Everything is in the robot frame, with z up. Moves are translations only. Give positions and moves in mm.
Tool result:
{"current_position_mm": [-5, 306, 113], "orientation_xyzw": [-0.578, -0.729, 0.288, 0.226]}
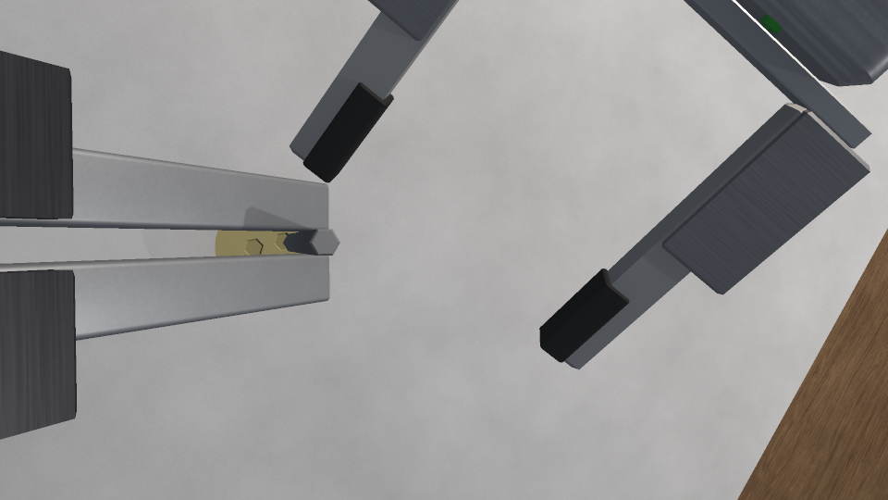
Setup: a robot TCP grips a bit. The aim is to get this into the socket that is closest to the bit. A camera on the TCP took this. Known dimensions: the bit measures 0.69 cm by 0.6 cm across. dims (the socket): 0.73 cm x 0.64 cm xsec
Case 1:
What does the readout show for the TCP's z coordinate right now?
113

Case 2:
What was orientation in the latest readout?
[-0.578, -0.729, 0.288, 0.226]
